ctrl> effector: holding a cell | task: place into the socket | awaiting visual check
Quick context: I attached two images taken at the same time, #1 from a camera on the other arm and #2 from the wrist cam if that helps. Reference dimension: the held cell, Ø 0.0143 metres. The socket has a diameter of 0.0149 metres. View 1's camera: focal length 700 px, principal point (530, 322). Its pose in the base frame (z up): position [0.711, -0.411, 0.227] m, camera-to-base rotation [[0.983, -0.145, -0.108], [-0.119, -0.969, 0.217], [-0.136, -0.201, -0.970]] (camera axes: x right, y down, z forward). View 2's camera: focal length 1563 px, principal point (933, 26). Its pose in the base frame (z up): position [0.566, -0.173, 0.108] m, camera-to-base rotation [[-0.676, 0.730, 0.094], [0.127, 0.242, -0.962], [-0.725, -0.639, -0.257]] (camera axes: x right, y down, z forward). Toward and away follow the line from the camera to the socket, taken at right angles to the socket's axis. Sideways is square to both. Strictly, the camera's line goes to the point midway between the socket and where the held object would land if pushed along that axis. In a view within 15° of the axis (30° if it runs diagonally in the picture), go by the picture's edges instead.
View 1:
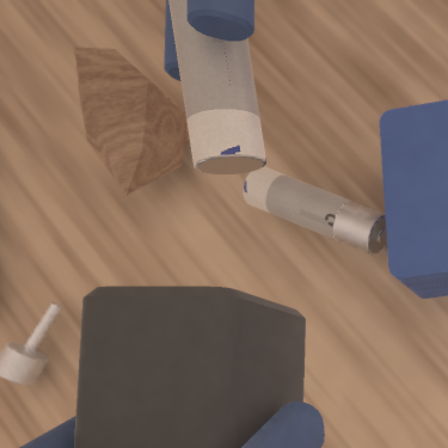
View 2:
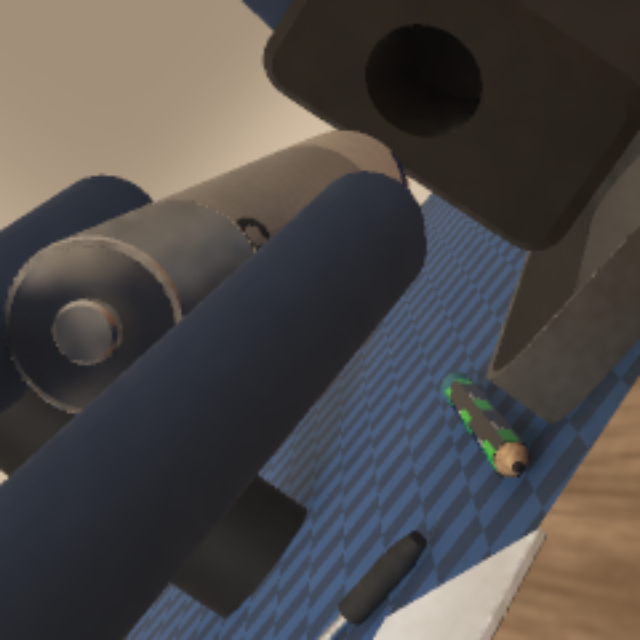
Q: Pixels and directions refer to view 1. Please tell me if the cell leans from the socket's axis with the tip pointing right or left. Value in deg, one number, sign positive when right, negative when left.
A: 10.0
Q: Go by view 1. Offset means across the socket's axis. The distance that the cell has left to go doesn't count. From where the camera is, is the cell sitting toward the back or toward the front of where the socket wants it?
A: back
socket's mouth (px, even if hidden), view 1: (207, 298)
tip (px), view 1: (231, 166)
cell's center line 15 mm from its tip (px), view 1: (220, 96)
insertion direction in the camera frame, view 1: [0.00, 1.00, -0.09]
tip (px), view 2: (346, 194)
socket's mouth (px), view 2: (423, 81)
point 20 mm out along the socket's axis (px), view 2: (360, 134)
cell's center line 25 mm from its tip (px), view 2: (241, 250)
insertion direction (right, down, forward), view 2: [0.05, -0.27, 0.96]
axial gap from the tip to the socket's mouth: 28.6 mm
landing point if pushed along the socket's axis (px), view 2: (438, 110)
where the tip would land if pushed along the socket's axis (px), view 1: (225, 300)
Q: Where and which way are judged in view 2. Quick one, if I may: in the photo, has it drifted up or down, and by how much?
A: Down, 3.8 mm
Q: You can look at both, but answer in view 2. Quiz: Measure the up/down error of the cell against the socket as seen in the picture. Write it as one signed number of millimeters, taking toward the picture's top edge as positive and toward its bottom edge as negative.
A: -3.8 mm
